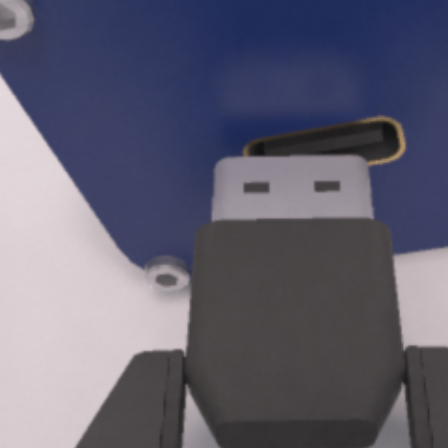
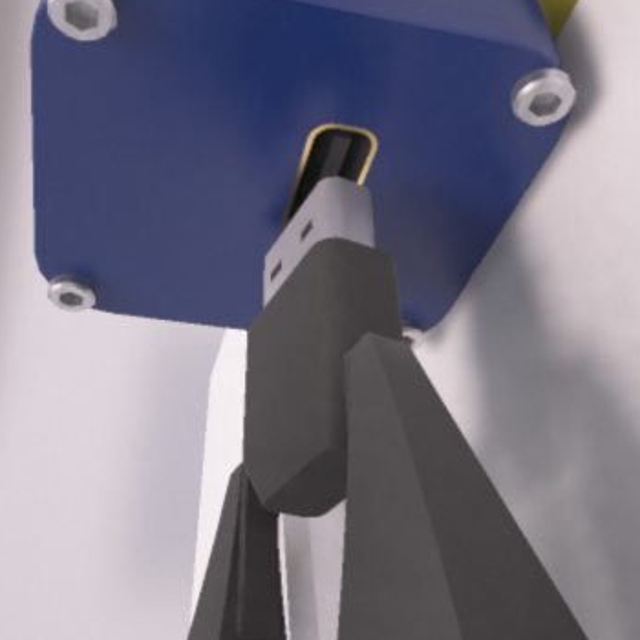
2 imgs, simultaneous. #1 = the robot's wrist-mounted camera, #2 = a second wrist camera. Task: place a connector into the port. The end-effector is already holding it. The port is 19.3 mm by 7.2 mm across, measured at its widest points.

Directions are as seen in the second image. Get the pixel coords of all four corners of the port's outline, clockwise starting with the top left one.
x=317, y=124, x=377, y=134, x=334, y=239, x=282, y=231

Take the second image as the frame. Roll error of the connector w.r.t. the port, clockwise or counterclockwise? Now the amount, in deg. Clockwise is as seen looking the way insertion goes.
13 degrees clockwise

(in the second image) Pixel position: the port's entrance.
x=326, y=186

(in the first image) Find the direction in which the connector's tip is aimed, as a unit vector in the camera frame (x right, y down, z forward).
[-0.01, -0.77, 0.64]

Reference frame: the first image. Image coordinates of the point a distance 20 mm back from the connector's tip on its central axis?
x=294, y=310

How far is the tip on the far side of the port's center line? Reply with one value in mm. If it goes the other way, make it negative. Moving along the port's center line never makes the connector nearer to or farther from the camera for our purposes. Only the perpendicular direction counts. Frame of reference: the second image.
3.8

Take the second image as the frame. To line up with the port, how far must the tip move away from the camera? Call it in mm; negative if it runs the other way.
-3.8

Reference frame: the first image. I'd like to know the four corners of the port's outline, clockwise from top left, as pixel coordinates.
x=243, y=144, x=394, y=117, x=402, y=155, x=258, y=180

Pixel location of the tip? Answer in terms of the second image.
x=315, y=228

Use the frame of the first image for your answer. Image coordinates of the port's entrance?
x=323, y=150

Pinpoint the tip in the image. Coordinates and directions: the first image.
x=291, y=173

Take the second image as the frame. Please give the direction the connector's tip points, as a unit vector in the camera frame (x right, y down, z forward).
[-0.01, -0.77, 0.64]

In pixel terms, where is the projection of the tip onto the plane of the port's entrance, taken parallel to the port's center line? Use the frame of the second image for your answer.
x=314, y=207

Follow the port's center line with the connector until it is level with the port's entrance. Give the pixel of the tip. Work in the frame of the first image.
x=291, y=153

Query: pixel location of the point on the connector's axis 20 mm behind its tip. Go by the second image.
x=319, y=362

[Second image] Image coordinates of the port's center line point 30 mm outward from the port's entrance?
x=335, y=395

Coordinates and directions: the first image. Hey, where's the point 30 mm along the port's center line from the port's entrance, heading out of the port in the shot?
x=334, y=360
